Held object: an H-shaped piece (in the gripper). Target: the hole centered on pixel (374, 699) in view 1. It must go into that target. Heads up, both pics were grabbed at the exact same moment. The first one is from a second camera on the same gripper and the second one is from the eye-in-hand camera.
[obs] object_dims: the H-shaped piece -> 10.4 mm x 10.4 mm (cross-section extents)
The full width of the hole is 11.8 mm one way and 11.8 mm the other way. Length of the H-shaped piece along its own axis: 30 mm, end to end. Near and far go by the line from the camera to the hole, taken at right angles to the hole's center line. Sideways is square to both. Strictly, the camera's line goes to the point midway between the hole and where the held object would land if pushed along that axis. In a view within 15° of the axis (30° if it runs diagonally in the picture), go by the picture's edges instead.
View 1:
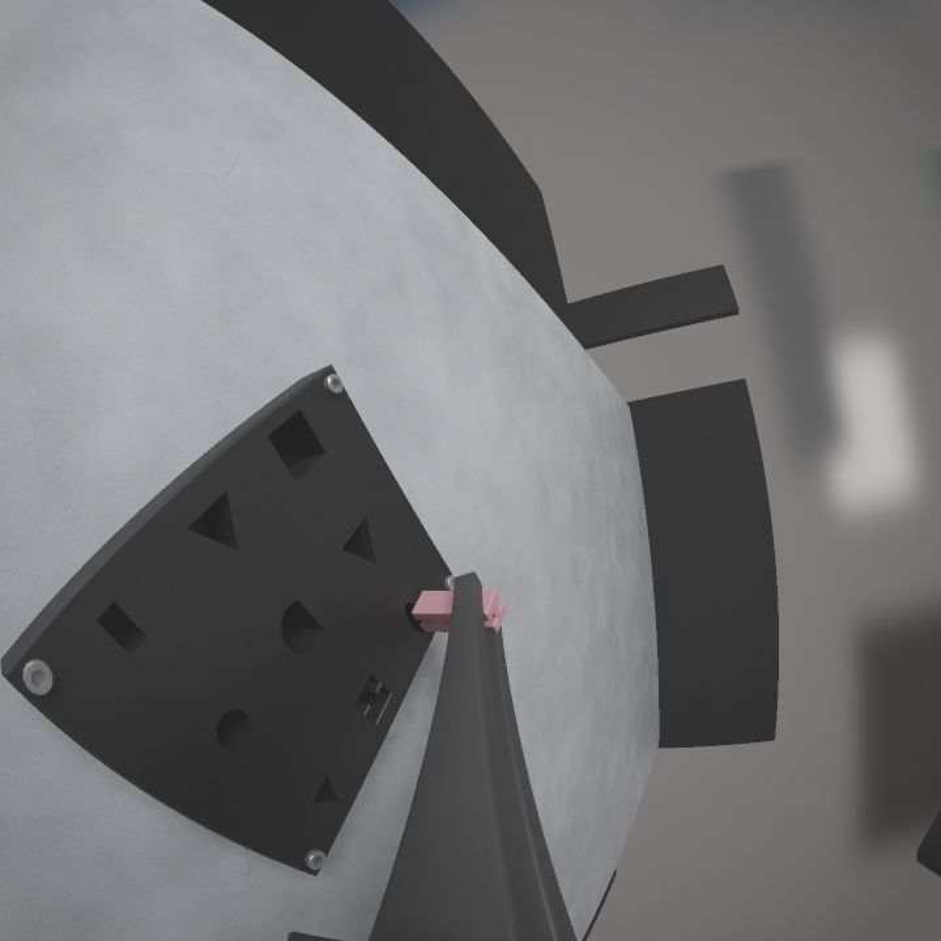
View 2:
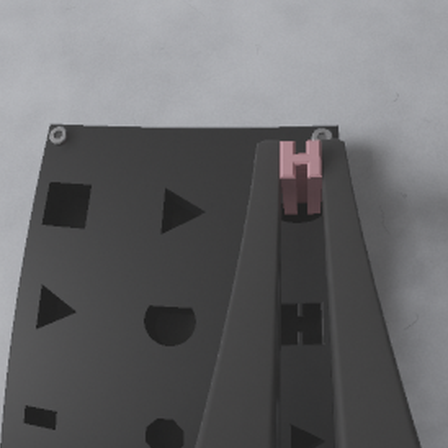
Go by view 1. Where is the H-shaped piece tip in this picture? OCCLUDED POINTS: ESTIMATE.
x=422, y=611

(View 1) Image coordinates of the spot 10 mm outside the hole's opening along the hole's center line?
x=399, y=704

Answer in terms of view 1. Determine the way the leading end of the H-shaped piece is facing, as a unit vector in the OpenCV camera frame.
[-0.86, 0.16, 0.48]

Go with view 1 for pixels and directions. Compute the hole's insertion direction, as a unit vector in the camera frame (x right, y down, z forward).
[-0.86, 0.16, 0.48]

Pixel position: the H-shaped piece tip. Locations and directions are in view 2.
x=302, y=198

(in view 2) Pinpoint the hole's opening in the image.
x=300, y=323

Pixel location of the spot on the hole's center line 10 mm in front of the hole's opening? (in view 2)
x=300, y=319

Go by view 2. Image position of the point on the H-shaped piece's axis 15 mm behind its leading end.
x=301, y=179

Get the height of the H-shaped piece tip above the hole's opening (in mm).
0.1

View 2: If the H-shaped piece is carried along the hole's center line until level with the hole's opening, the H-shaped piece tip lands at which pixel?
x=302, y=198

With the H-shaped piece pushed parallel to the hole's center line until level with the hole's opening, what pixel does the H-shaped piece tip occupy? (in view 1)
x=422, y=611

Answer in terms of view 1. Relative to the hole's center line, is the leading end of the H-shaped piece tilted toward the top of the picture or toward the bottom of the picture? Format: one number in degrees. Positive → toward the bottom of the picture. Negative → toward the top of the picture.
0

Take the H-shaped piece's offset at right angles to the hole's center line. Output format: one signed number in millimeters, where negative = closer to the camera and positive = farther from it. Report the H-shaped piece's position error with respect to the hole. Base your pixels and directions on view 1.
21.4

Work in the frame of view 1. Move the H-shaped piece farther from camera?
No

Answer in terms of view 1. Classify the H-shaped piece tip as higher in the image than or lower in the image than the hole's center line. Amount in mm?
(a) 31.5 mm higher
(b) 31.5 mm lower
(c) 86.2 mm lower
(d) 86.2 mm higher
a

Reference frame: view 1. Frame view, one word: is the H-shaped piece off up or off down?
up
